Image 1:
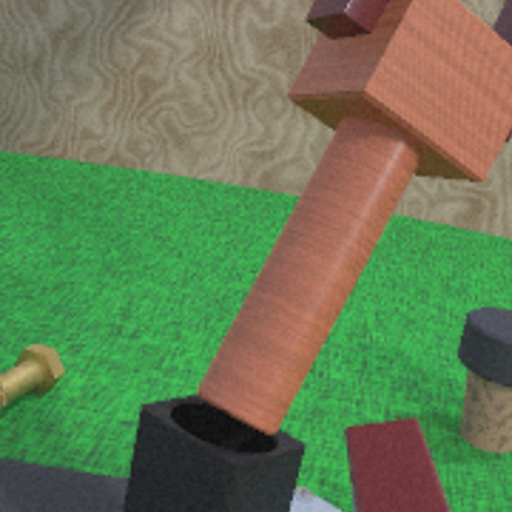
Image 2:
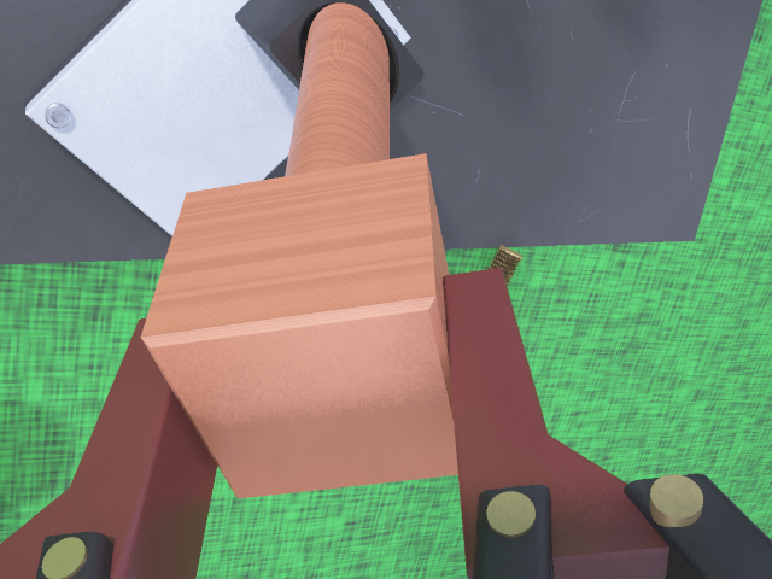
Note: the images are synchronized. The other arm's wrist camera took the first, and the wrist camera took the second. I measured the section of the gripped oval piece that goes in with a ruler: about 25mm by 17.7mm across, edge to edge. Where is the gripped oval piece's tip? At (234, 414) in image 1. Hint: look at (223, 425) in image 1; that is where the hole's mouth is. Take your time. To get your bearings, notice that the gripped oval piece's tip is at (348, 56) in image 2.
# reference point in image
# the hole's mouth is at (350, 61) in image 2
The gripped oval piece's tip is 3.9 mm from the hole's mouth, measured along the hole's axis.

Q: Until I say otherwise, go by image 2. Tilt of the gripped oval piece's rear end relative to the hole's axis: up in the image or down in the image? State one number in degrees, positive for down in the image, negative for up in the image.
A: 15

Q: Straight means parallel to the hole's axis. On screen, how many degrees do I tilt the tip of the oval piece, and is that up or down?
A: 15°, down

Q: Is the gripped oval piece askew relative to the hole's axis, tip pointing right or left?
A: Right

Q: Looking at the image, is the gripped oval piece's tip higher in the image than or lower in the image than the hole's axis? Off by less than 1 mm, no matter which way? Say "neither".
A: Higher

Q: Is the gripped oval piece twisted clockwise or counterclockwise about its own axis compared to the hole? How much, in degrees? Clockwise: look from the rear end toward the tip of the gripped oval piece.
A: Clockwise, 25°

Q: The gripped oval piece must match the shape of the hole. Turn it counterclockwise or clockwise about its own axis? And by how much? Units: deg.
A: Counterclockwise, 25°
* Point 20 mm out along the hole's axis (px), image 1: (240, 340)
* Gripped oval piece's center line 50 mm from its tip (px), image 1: (342, 211)
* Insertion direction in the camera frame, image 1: [-0.18, 0.89, 0.43]
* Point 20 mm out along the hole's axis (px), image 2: (379, 81)
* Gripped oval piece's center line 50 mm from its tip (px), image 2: (338, 189)
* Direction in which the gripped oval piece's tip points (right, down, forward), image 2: [0.00, -0.68, 0.73]
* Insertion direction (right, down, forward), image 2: [-0.34, -0.45, 0.83]
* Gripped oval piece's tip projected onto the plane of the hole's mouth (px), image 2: (343, 52)
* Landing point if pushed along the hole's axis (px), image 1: (230, 430)
